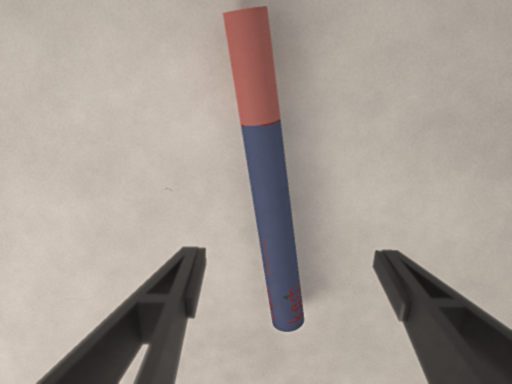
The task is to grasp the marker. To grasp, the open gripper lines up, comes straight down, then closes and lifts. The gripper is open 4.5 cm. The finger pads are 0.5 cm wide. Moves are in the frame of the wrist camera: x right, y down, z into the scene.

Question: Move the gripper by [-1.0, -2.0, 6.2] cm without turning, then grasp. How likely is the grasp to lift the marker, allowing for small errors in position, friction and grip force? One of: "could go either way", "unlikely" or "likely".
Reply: likely
